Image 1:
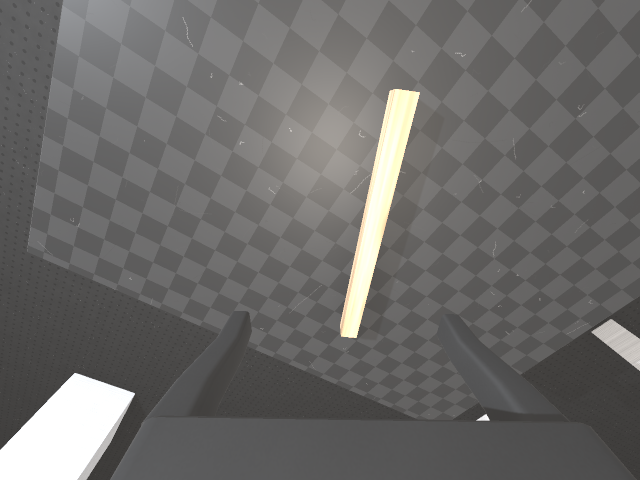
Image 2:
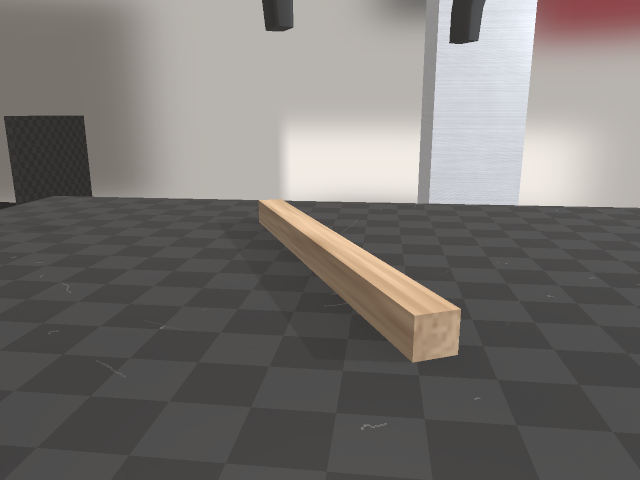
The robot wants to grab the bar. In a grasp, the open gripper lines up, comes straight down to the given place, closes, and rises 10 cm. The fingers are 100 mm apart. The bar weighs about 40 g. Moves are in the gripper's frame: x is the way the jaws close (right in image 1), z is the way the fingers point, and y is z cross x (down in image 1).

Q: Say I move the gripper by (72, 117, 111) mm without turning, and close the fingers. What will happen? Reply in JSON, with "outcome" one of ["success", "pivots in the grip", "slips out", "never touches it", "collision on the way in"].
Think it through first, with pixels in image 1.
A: Open fingertips: (350, 329) and (438, 330)
Their height above the table: 7 mm
Way in: a finger hits the bar at (351, 331).
Answer: {"outcome": "collision on the way in"}

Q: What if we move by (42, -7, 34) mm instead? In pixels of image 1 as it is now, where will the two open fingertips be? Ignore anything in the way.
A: (329, 275) and (485, 277)

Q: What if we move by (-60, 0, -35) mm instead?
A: (81, 382) and (326, 386)
